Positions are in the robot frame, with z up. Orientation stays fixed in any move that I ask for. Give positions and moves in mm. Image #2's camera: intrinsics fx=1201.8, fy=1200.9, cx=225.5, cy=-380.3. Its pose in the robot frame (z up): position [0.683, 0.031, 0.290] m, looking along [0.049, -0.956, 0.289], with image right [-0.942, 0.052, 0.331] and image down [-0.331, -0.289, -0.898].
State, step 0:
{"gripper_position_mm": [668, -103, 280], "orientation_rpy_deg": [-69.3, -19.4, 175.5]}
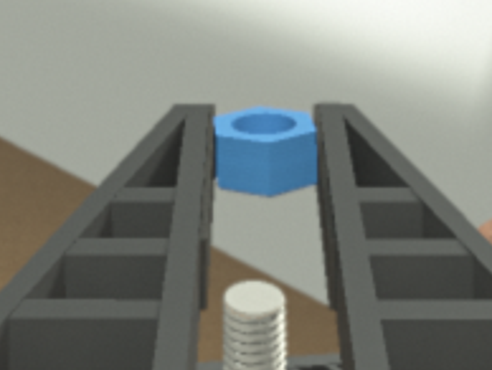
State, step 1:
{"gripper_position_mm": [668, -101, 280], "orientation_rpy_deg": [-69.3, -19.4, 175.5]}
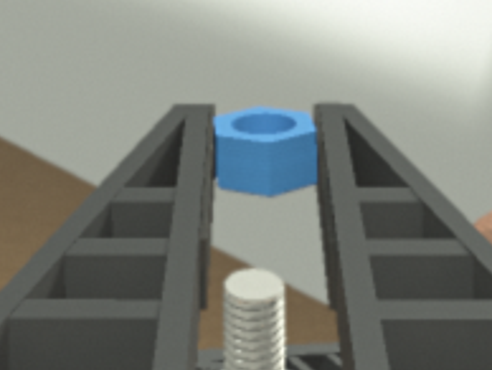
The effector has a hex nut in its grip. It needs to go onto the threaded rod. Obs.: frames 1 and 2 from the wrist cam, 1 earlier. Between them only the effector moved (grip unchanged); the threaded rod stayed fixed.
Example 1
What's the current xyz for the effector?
[668, -101, 280]
